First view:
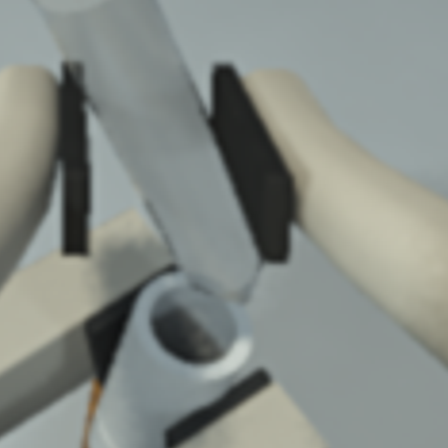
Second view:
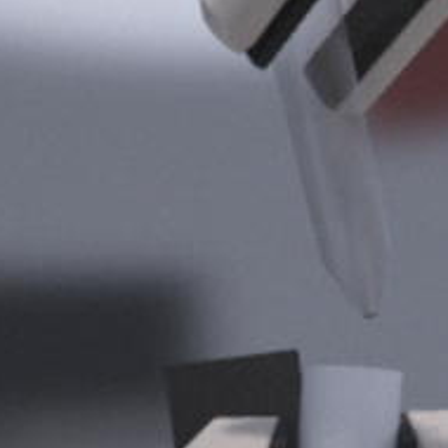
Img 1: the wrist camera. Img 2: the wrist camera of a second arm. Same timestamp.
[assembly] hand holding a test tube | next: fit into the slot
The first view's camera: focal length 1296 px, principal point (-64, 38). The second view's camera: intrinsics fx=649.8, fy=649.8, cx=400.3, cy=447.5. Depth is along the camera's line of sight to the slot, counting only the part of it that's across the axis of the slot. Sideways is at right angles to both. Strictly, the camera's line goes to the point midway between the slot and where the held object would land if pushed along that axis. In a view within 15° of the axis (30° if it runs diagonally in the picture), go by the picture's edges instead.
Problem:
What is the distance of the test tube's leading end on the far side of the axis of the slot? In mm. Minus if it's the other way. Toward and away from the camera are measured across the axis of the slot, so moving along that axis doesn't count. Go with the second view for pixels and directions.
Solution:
+3
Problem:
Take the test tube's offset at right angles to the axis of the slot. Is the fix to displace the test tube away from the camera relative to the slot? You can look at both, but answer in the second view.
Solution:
No
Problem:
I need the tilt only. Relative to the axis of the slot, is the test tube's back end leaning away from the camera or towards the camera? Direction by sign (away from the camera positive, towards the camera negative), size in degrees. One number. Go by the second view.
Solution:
-23
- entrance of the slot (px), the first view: (193, 324)
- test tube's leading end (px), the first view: (241, 295)
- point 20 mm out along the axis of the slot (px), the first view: (235, 232)
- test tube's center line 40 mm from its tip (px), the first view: (128, 66)
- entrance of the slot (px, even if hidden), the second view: (352, 370)
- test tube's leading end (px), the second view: (370, 316)
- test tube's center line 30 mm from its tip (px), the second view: (315, 76)
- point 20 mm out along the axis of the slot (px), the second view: (360, 222)
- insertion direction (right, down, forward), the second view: [-0.06, 1.00, 0.04]
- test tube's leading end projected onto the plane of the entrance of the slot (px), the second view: (367, 373)
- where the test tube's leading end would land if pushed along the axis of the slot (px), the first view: (224, 330)
